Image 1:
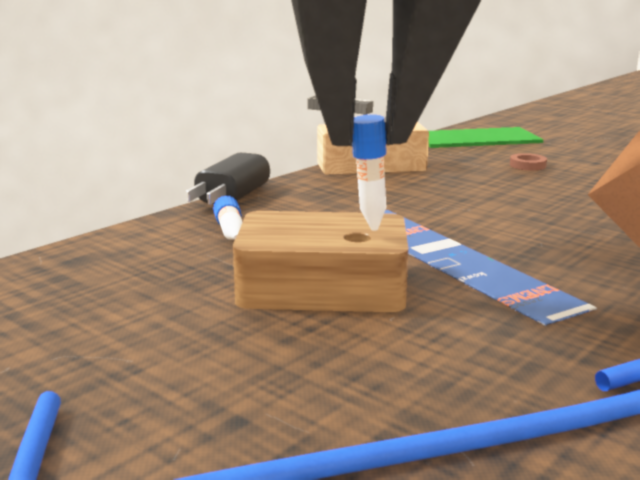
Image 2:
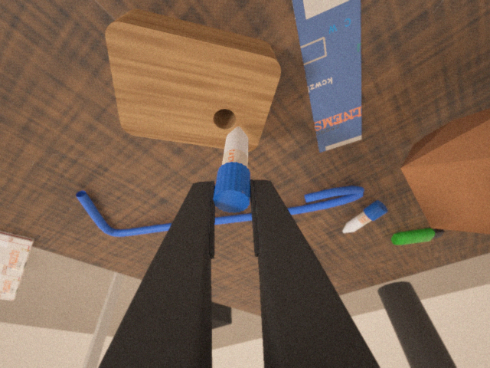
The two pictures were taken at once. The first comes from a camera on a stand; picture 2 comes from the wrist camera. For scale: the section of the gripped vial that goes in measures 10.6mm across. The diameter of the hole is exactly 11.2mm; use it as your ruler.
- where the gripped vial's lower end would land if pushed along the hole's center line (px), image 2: (238, 124)
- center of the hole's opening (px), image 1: (357, 237)
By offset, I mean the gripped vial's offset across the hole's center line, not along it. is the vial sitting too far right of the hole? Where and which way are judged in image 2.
yes
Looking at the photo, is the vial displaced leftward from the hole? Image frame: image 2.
No
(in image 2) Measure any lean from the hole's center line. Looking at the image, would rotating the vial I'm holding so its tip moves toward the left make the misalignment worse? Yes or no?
No
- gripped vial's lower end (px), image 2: (238, 128)
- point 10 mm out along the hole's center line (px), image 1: (357, 214)
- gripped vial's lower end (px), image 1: (374, 229)
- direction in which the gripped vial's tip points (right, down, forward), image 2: [0.04, -0.73, 0.68]
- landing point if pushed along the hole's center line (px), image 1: (374, 238)
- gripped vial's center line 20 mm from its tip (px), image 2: (235, 155)
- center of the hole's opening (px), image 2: (224, 119)
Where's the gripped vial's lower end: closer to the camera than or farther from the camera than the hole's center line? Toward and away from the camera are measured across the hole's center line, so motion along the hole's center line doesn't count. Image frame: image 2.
farther
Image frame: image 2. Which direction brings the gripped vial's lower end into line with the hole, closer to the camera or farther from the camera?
closer
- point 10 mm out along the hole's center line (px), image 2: (224, 130)
